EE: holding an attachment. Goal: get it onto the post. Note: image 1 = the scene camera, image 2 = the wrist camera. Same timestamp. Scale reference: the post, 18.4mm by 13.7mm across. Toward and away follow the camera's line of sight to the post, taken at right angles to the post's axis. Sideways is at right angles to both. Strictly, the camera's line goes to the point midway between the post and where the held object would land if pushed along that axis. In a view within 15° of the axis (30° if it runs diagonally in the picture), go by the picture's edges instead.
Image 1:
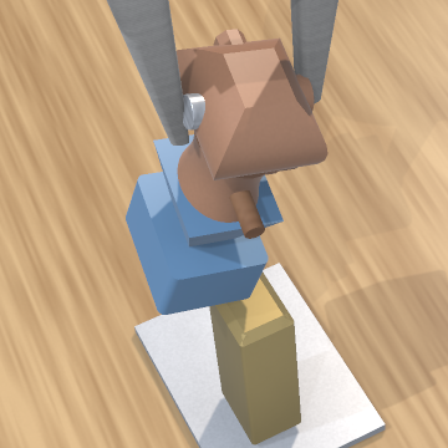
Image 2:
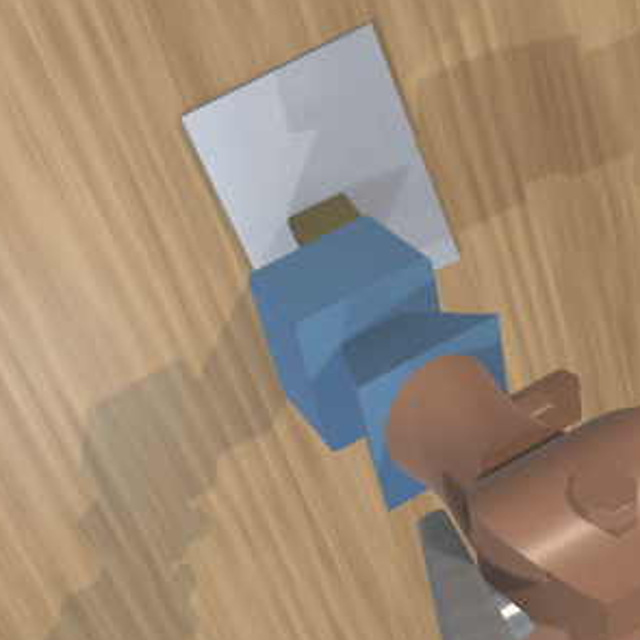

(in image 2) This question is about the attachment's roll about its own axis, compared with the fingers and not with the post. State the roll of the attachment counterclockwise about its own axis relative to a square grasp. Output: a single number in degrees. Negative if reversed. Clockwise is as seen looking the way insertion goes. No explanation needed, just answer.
-1.5
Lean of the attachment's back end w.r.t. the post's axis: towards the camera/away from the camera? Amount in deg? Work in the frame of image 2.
Away, 14.2 deg
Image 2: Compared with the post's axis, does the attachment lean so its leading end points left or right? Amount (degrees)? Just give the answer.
Left, 11.8 deg
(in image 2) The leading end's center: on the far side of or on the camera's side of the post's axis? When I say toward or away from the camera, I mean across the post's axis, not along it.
Camera's side
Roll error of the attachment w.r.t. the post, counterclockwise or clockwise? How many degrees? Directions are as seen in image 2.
Clockwise, 6.1 deg
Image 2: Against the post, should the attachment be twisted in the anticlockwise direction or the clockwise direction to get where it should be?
anticlockwise
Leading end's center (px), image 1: [187, 256]
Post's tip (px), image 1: [249, 301]
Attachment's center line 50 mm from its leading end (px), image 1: [240, 126]
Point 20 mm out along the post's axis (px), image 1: [243, 246]
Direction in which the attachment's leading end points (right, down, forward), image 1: [-0.29, 0.55, 0.78]
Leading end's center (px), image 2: [325, 308]
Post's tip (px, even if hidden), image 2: [389, 330]
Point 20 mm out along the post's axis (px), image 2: [426, 387]
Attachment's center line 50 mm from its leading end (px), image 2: [541, 512]
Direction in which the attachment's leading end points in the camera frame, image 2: [-0.34, -0.46, 0.82]
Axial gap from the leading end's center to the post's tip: 7.4 mm
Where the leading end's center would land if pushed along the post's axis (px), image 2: [315, 290]
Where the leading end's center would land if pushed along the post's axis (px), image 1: [191, 275]
